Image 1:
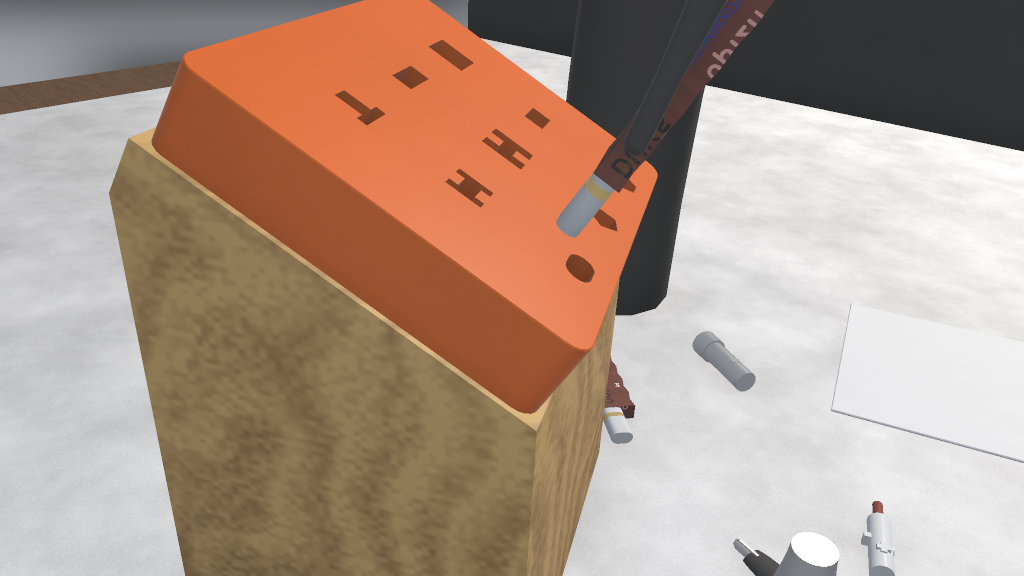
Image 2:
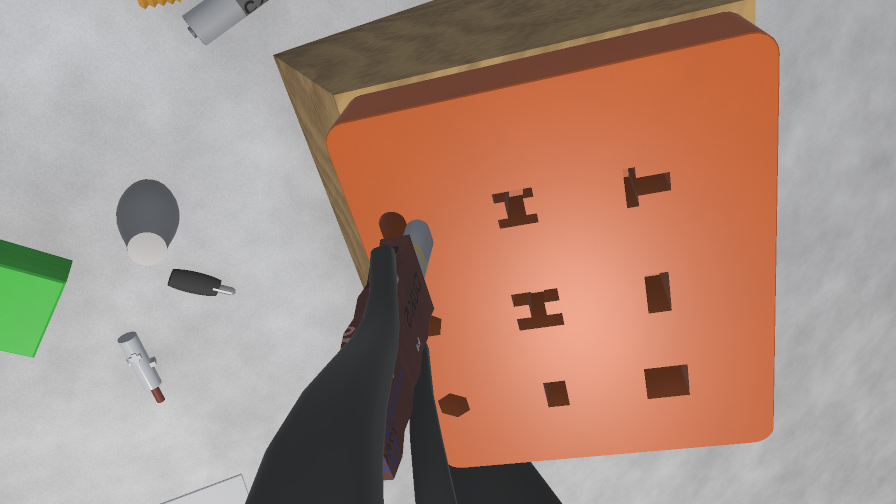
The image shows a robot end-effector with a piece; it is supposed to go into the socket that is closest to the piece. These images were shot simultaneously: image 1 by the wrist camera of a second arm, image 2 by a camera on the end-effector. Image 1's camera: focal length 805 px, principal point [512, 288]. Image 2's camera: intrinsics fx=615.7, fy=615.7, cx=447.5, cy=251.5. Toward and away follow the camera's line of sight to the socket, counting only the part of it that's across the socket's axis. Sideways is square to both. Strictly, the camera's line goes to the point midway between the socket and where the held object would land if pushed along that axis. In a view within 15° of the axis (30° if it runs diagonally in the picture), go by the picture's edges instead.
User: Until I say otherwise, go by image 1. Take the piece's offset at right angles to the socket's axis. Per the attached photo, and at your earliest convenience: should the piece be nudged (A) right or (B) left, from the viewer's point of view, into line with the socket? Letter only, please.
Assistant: A
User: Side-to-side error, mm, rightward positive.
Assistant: -9 mm
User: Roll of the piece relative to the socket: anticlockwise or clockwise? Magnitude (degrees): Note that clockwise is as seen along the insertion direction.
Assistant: 0°
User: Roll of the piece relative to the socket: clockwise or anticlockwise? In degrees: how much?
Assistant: 0°
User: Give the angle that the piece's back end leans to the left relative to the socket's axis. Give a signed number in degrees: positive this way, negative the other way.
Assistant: -1
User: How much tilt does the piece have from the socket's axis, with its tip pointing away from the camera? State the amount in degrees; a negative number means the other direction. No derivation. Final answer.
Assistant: -1
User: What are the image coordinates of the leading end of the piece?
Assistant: [568, 226]
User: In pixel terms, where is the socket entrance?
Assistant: [580, 268]
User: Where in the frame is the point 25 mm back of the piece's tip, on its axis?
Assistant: [627, 151]
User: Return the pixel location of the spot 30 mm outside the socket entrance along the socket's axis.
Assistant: [649, 182]
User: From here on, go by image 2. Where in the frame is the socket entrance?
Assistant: [394, 229]
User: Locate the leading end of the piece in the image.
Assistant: [419, 235]
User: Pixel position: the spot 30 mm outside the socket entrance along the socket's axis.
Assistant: [373, 288]
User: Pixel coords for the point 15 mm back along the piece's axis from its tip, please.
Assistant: [411, 265]
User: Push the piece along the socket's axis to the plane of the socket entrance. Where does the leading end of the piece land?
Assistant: [424, 220]
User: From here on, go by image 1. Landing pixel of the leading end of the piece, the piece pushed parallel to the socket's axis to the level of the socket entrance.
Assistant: [550, 249]
